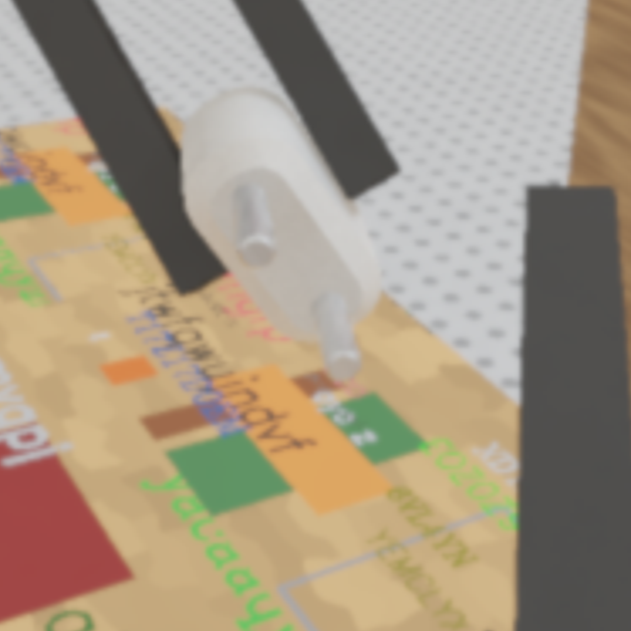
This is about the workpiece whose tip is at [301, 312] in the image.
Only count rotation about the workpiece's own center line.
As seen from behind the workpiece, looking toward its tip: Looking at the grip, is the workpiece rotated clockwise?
yes

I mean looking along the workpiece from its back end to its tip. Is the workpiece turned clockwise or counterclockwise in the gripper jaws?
clockwise
